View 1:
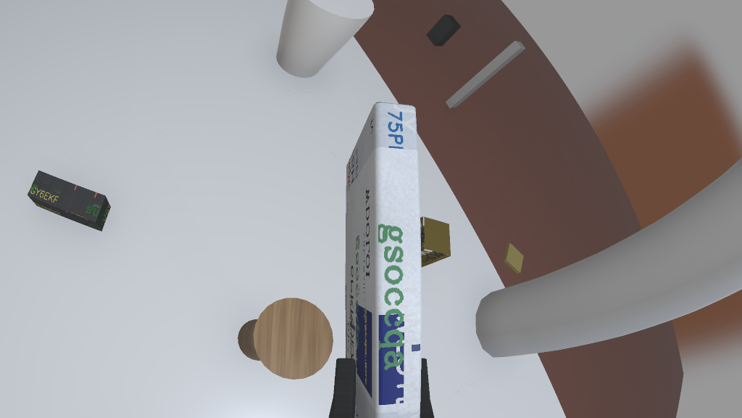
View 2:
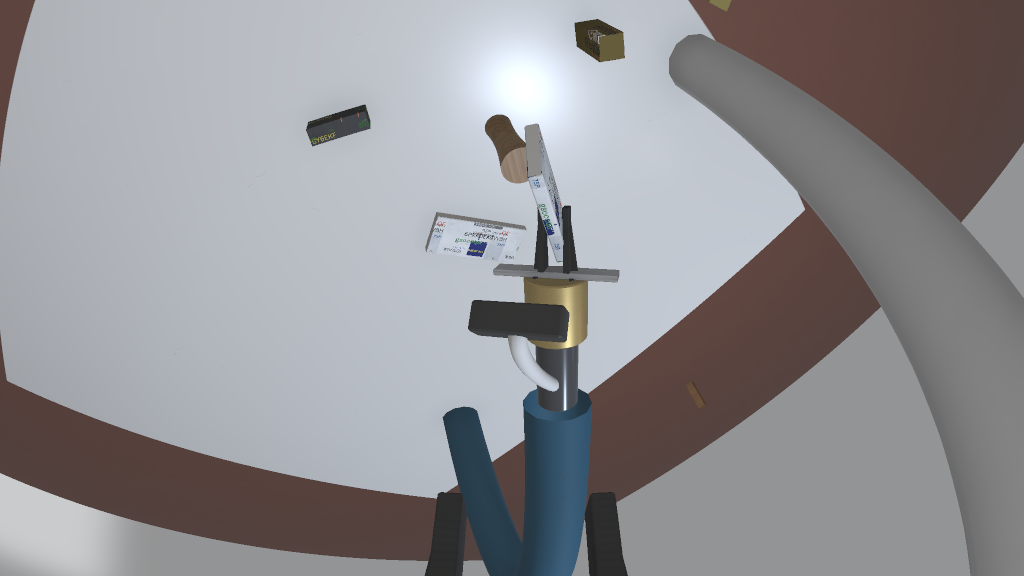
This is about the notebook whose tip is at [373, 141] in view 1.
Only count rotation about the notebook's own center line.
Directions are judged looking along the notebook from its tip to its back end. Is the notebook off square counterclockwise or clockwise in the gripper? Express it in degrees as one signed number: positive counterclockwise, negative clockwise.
12
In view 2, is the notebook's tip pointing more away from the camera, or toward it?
Toward
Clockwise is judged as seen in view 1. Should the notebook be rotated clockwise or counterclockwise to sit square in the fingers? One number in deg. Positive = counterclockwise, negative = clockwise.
12
